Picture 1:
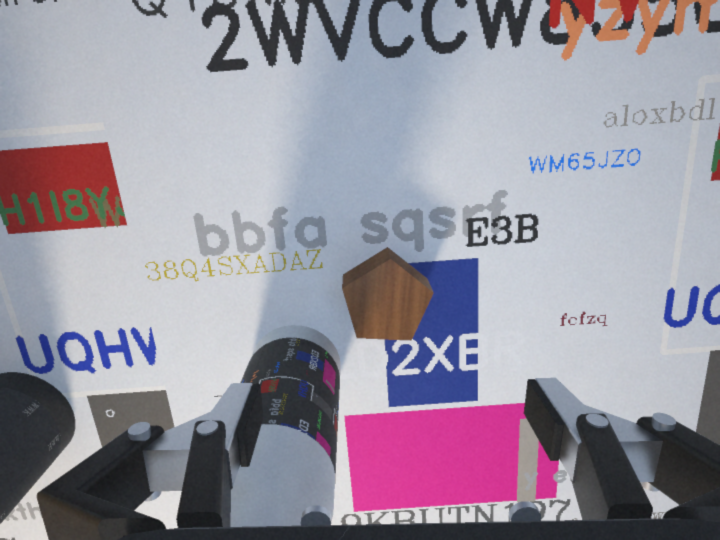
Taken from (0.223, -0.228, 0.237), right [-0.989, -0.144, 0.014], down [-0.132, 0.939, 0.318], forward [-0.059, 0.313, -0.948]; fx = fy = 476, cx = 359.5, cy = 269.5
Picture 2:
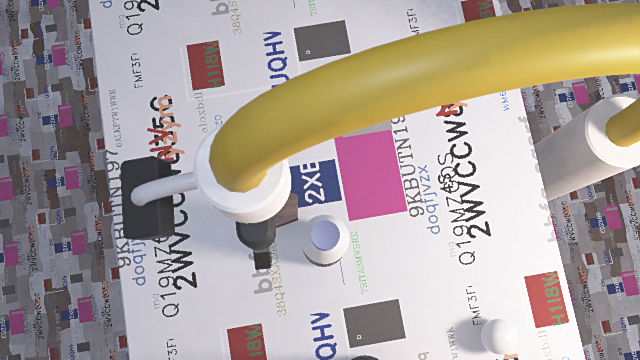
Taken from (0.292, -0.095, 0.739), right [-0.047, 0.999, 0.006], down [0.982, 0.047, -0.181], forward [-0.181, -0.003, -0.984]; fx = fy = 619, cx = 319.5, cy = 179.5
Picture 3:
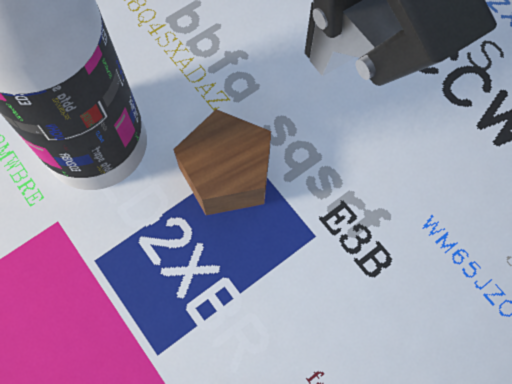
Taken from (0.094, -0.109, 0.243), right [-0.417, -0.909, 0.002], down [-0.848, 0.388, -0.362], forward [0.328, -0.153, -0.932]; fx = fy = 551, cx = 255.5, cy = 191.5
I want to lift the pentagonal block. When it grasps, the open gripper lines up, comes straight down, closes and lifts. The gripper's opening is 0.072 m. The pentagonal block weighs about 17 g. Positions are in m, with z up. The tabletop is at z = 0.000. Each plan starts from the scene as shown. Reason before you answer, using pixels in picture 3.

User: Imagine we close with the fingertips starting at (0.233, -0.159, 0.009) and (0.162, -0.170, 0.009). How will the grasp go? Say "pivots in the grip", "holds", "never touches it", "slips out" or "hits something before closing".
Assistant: Open fingertips: (228, 85) and (313, 199)
Their height above the table: 0.009 m
Way in: clear.
The fingers overlap it by 0.012 m from their tips.
They meet a corner or a slope.
That's too steep for friction to hold.
Answer: slips out

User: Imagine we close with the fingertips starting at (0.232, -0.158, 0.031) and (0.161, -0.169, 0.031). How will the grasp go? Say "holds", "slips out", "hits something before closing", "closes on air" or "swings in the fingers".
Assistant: Open fingertips: (226, 62) and (319, 184)
Their height above the table: 0.031 m
Way in: clear.
Between the pads: nothing. They close 0.010 m short of it.
Answer: closes on air
